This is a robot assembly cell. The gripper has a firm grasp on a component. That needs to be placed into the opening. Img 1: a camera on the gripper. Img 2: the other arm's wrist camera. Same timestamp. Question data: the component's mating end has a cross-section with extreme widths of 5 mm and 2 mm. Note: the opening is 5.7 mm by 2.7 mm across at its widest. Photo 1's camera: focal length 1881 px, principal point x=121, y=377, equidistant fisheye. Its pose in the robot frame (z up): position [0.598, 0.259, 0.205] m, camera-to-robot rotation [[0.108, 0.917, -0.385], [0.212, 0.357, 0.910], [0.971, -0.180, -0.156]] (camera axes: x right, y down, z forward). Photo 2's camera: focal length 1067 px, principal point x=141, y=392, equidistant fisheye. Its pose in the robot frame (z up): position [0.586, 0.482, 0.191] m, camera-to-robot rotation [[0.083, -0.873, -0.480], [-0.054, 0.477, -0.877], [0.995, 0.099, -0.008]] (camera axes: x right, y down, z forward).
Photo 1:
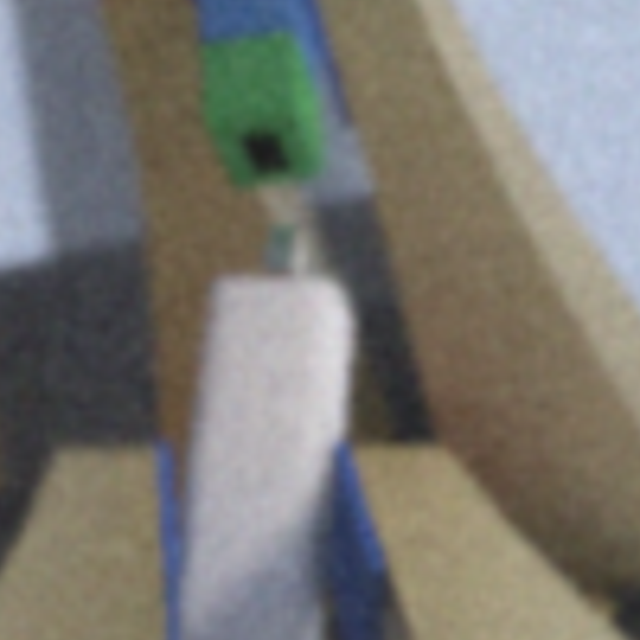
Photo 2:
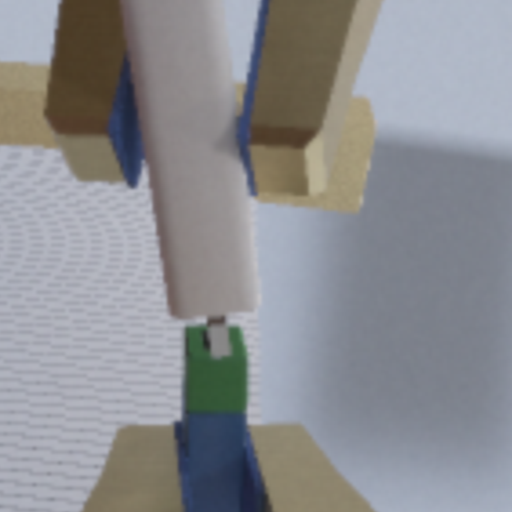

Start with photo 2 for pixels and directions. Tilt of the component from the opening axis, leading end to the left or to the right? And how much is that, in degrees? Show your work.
Leading end at x=220, y=347
30 mm back along its center line: x=181, y=61
If it were straight, that would be at x=226, y=58
The difference has a component of 44.9 px to the left
At about 10.53 px/mm, that's 44.9 / 10.53 = 4.3 mm
Its tail end leans asin(4.3 / 30) = 8° that way, so its leading end points to the right
Answer: Right, 8 degrees

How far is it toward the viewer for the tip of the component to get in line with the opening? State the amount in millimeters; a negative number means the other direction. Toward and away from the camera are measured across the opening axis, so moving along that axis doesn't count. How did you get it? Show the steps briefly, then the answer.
Photo 2: leading end at x=220, y=347, opening at x=215, y=340
Photo 1: leading end at x=288, y=238, opening at x=265, y=153
Let g be the gap along the axis, d the offset away from photo 2's camera, and s the offset to the right in photo 2
s ≈ 0.6 mm
In photo 2 it looks -0.7 mm out along the axis: 0.92 g + 0.39 d = -0.7
In photo 1 it looks 6.3 mm out along the axis: 0.86 g - 0.51 d - 0.05 s = 6.3
Solving: g = 2.6 mm, d = -8.0 mm
Answer: -8.0
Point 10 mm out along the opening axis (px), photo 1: x=271, y=280
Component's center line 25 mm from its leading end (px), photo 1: x=253, y=566
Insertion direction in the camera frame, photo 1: [-0.01, -0.91, 0.41]
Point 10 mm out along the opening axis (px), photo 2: x=217, y=255
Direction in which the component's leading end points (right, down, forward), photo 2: [0.15, 0.89, 0.43]
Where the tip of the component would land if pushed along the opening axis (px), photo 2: x=220, y=370
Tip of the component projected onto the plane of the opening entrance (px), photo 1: x=287, y=207
